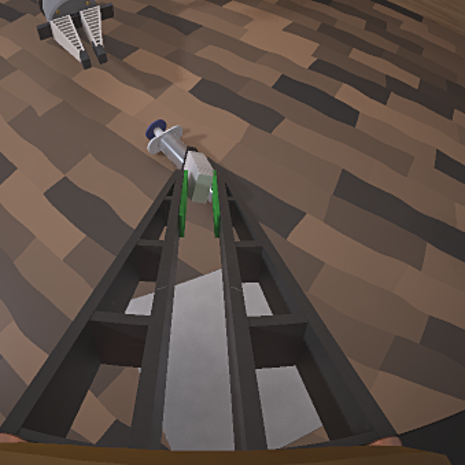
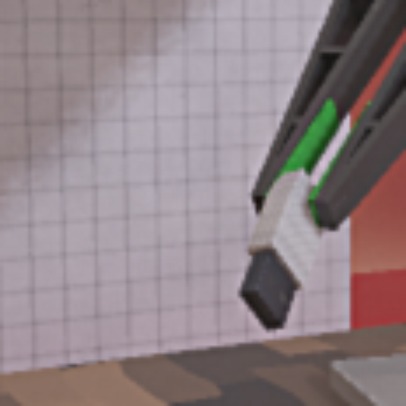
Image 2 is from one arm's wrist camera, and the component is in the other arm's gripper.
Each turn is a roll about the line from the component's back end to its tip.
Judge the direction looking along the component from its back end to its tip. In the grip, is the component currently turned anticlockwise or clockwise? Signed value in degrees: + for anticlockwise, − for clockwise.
-13.8
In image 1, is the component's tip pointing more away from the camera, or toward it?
Away
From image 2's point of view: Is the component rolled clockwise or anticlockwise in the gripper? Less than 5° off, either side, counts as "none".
Anticlockwise
